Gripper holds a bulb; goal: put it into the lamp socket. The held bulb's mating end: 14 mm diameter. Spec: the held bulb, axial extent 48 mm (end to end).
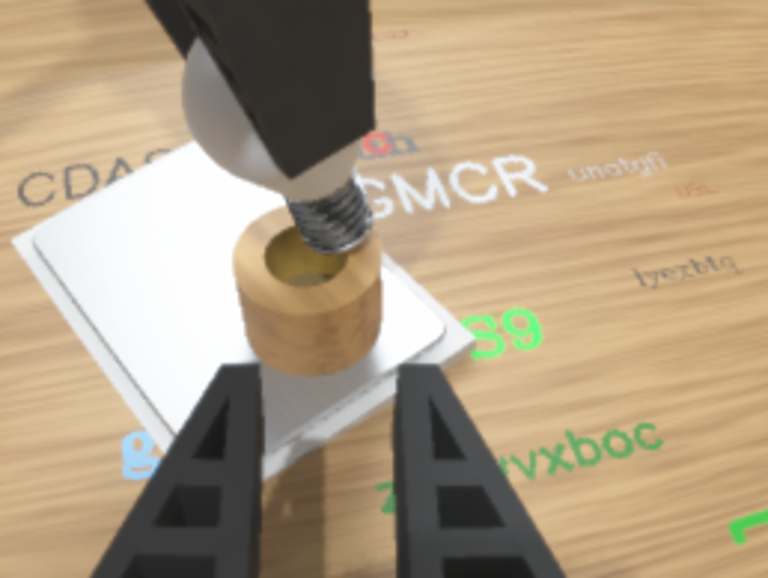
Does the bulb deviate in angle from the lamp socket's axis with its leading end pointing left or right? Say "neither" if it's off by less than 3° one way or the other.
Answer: Right
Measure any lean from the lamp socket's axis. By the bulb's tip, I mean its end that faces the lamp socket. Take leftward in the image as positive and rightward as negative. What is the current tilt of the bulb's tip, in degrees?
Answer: -15°
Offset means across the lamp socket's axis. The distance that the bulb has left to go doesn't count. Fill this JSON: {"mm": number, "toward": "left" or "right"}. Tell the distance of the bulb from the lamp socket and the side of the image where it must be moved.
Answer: {"mm": 6, "toward": "left"}
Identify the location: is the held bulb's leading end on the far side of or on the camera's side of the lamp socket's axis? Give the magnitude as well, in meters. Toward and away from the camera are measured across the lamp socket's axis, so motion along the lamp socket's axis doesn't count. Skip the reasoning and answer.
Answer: 0.004 m to the far side
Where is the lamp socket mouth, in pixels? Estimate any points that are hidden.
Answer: (306, 254)
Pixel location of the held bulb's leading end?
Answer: (339, 228)
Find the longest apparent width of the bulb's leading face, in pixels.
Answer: 74
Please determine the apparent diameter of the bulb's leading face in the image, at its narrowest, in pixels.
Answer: 49
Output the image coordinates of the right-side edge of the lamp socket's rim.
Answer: (348, 250)
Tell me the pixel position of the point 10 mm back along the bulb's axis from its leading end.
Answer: (321, 189)
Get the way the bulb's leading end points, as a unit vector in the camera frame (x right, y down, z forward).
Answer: [0.32, 0.60, 0.73]
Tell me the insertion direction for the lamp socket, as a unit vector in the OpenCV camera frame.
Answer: [0.07, 0.59, 0.80]
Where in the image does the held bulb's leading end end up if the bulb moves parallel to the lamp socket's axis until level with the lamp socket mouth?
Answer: (339, 234)
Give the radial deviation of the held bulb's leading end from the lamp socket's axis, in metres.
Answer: 0.008
